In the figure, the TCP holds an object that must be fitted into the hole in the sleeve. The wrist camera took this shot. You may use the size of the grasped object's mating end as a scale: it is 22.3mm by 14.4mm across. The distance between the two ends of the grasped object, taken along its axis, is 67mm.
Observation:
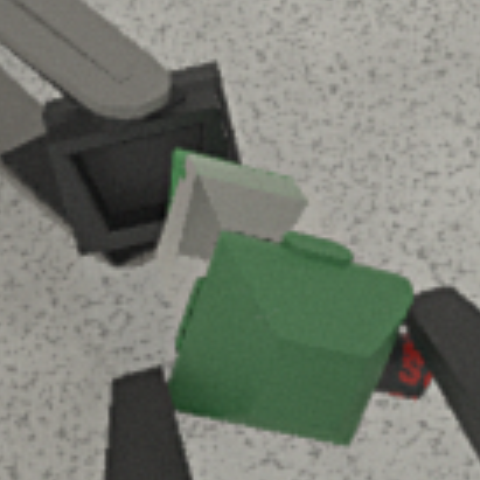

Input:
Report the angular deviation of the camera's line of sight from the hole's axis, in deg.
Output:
22.7°

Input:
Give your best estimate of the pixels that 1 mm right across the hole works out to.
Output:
5.3

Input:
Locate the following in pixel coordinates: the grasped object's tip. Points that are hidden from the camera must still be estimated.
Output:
(221, 198)

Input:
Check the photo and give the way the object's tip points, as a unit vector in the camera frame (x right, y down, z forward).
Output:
[0.00, -0.39, 0.92]

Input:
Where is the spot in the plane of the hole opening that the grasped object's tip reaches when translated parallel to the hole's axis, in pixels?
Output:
(217, 170)

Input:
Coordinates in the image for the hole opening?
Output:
(146, 183)

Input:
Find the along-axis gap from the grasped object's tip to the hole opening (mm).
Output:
13 mm

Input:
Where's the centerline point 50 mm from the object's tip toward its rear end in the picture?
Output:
(282, 328)

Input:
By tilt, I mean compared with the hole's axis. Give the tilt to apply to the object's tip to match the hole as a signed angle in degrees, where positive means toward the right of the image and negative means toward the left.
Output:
+7.3°

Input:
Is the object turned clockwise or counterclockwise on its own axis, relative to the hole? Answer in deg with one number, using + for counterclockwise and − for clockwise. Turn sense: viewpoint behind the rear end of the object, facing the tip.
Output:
-30.7

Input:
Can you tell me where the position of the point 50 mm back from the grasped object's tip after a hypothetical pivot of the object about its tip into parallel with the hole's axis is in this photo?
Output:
(238, 338)
